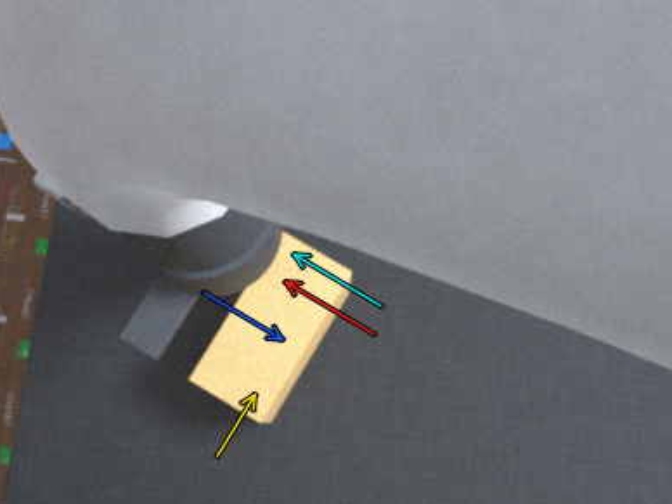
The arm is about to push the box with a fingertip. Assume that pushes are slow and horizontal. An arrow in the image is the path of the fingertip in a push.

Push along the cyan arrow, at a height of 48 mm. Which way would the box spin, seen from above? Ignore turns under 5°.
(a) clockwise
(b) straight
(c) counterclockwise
c
